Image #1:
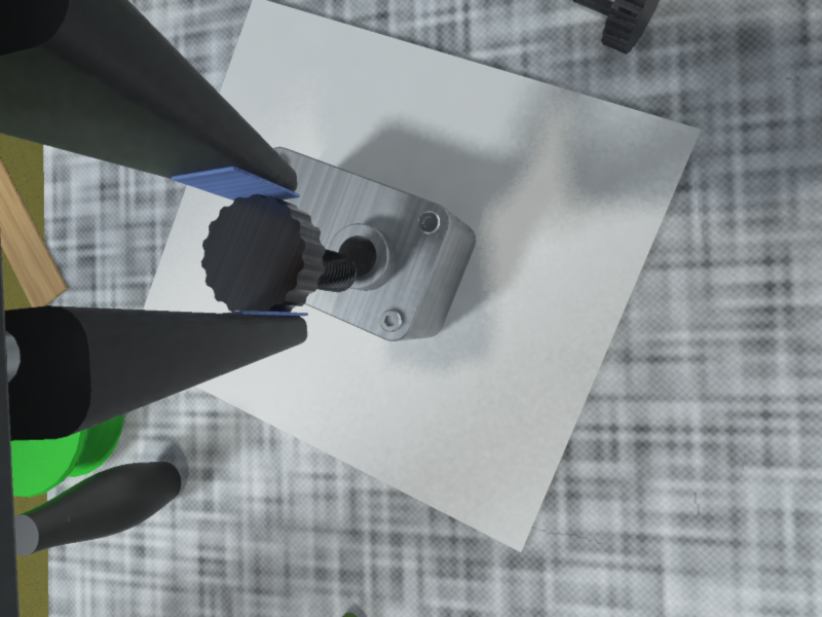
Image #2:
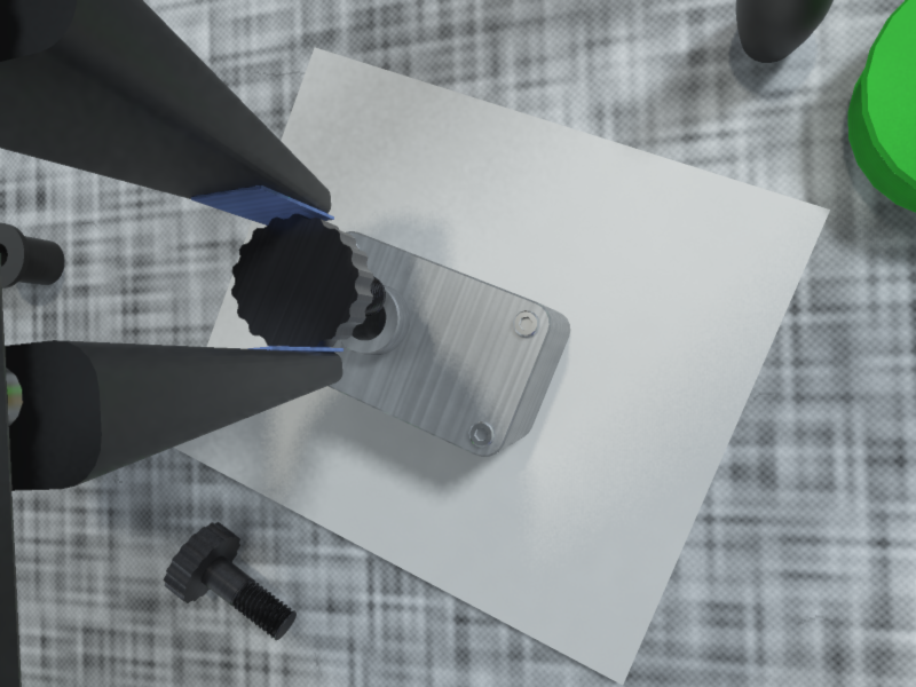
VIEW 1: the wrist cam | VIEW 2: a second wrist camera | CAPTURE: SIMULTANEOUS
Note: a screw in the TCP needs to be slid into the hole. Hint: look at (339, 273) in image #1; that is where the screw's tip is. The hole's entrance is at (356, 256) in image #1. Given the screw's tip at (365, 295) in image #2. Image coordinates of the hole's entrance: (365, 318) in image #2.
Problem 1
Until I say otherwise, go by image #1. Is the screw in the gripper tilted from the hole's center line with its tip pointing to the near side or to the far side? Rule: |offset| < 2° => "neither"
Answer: near side
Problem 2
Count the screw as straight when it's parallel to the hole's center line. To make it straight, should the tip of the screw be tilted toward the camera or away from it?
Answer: The tip should be tilted 5° away from the camera.
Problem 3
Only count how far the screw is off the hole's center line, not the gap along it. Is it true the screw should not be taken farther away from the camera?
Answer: Yes
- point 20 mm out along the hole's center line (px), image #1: (325, 247)
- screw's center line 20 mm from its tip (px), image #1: (298, 264)
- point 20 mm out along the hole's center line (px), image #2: (326, 312)
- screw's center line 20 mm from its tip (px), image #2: (332, 289)
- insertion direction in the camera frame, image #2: [0.28, 0.02, 0.96]
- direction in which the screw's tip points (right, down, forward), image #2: [0.20, -0.01, 0.98]
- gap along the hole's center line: 5.5 mm
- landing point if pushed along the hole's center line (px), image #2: (375, 297)
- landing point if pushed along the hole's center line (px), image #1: (347, 274)
